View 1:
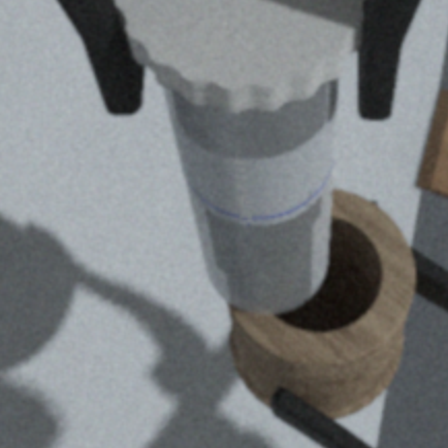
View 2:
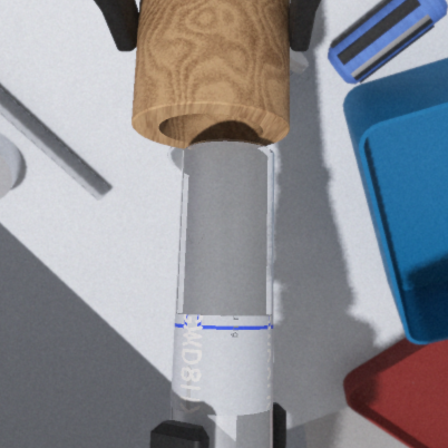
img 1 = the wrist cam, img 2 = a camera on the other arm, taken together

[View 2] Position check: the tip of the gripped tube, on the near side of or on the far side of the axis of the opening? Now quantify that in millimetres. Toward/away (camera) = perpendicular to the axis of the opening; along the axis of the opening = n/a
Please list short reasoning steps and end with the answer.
View 2: tip at (228, 150), opening at (211, 130)
View 1: tip at (266, 259), opening at (319, 272)
Let g be the gap along the axis, d the offset away from view 2's camera, and s the offset to the right in view 2
s ≈ 4.9 mm
In view 2 it looks 5.4 mm out along the axis: 0.95 g + 0.3 d - 0.01 s = 5.4
In view 1 it looks -11.1 mm across the axis (right is positive): -0.83 d - 0.56 s = -11.1
Solving: g = 2.6 mm, d = 10.1 mm
Answer: Far side, 10.1 mm
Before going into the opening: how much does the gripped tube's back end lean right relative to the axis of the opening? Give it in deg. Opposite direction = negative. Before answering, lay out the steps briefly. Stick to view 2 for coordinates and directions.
Tip at (228, 150)
50 mm back along its center line: (223, 338)
If it were straight, that would be at (224, 338)
The difference has a component of 0.3 px left
At about 3.89 px/mm, that's 0.3 / 3.89 = 0.1 mm
Its back end leans asin(0.1 / 50) = 0° that way
Answer: 0
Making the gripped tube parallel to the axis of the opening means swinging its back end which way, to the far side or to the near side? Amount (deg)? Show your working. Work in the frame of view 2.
If it were straight, the gripped tube would be seen about 75° from end-on
It's seen about 74° from end-on
Its back end leans 75 - 74 = 1° to the near side, so its tip points to the far side
Answer: Far side, 1°
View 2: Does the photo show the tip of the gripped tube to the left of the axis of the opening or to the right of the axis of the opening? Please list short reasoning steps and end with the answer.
Tip at (228, 150), opening at (211, 130)
Gap along the axis ≈ 2.5 mm
Pushed straight in, it lands at (229, 142)
Its miss has a component of 18.3 px right
Scale that way ≈ 3.72 px/mm
Offset = 18.3 / 3.72 = 4.9 mm
Answer: Right
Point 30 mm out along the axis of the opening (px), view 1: (321, 210)
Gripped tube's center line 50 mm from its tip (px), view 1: (256, 137)
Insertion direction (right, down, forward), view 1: [-0.03, 0.30, 0.95]
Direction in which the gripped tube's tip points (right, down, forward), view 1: [-0.03, 0.30, 0.95]
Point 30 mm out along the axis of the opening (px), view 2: (207, 246)
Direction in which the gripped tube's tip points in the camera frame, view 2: [0.02, -0.97, 0.22]
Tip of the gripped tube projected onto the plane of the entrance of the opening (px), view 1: (266, 263)
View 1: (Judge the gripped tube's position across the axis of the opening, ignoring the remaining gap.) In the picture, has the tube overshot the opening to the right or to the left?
It has overshot to the left.
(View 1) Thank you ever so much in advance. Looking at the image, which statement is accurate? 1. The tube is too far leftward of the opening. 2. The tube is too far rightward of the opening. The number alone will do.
1
